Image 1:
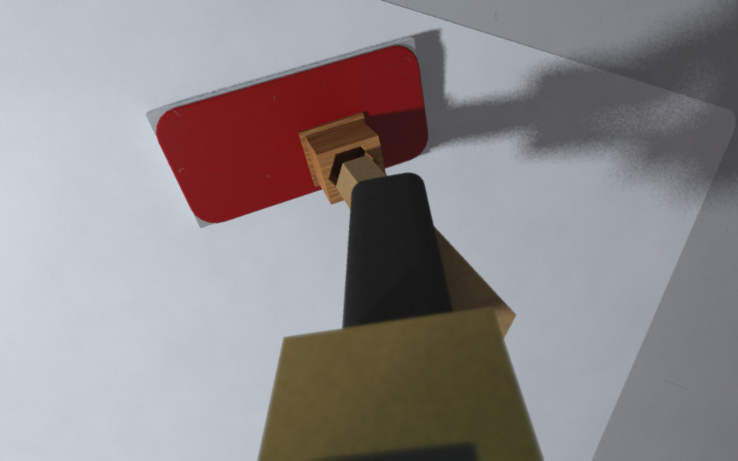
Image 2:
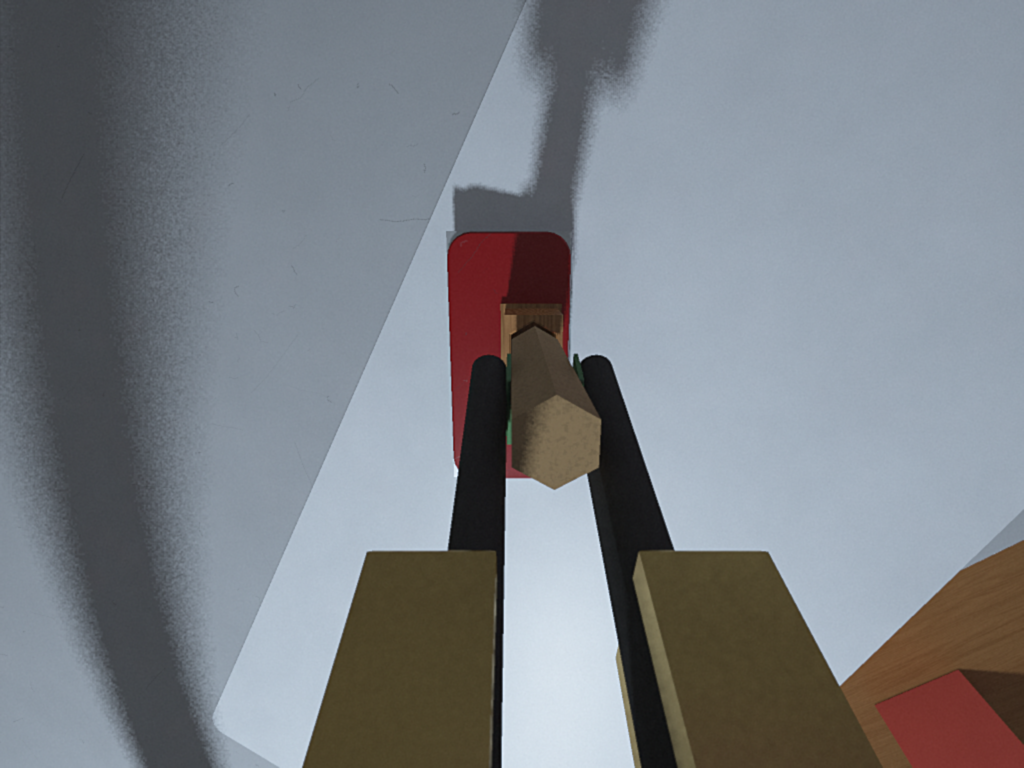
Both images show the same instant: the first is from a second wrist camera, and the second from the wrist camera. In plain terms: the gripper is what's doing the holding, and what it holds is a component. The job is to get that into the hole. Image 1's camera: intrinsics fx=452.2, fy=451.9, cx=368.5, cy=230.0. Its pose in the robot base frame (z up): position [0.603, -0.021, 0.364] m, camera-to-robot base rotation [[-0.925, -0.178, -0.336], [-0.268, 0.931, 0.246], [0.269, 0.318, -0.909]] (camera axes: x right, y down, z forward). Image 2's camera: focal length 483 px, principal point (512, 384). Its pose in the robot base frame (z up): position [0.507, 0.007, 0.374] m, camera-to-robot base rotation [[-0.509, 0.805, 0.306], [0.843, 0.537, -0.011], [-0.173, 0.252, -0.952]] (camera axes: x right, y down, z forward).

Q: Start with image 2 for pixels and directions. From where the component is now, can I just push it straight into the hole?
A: Yes. It's lined up and straight, so push it straight in.
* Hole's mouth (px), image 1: (354, 170)
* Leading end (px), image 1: (359, 178)
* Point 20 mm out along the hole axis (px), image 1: (369, 189)
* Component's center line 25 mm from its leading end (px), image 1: (380, 205)
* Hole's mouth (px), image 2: (533, 347)
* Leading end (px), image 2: (534, 352)
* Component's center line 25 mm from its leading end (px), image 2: (537, 367)
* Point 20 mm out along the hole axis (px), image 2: (535, 357)
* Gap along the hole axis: 8.7 mm
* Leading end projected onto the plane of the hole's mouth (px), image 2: (533, 348)
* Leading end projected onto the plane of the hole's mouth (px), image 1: (353, 171)
